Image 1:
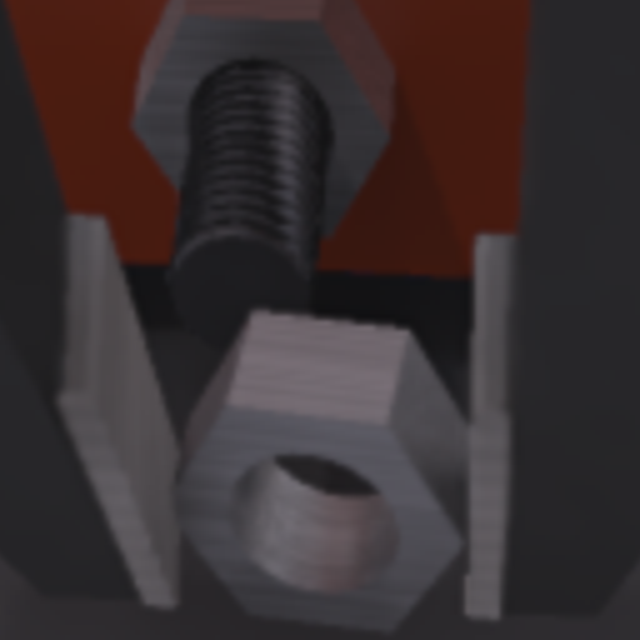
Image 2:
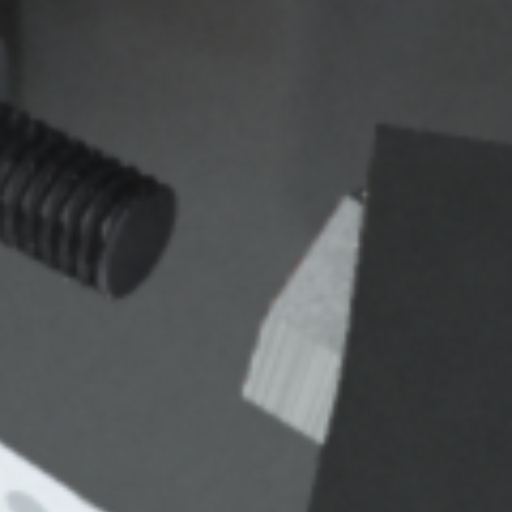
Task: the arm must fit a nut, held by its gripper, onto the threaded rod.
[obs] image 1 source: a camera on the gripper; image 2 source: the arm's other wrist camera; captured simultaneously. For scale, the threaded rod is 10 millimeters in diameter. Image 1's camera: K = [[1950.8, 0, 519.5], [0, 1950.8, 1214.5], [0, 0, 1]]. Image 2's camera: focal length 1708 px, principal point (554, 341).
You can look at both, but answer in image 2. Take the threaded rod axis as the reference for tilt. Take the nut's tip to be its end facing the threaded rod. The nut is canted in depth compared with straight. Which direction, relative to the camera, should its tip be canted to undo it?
Away from the camera
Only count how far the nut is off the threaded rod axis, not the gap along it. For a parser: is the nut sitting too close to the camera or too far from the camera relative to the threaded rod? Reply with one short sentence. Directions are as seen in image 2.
It is too close to the camera.
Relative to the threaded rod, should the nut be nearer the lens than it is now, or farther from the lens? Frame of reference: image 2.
Farther
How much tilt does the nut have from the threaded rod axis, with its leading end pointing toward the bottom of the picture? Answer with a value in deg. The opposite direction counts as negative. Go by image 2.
-4
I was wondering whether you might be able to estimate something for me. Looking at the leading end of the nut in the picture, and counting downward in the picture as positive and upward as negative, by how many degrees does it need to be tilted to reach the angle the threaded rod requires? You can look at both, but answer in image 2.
+4°
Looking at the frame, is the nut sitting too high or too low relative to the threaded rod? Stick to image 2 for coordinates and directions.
Too high
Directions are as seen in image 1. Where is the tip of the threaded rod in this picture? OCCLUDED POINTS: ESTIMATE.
(241, 297)
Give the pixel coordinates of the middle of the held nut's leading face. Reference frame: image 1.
(337, 430)
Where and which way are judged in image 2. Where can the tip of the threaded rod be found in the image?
(143, 244)
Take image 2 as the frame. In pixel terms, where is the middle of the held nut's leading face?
(313, 281)
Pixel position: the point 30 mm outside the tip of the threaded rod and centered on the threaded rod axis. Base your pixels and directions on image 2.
(496, 425)
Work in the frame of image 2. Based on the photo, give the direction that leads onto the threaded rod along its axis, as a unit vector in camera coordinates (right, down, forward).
[-0.88, -0.44, 0.15]
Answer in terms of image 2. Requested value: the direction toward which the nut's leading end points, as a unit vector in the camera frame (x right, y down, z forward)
[-0.86, -0.51, 0.06]
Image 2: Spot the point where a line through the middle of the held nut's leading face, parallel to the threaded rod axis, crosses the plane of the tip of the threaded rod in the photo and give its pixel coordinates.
(129, 188)
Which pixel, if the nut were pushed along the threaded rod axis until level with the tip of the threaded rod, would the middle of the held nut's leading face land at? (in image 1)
(350, 274)
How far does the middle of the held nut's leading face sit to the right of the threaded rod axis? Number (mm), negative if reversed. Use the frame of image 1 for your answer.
7.0
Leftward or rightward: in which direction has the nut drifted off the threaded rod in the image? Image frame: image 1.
Rightward
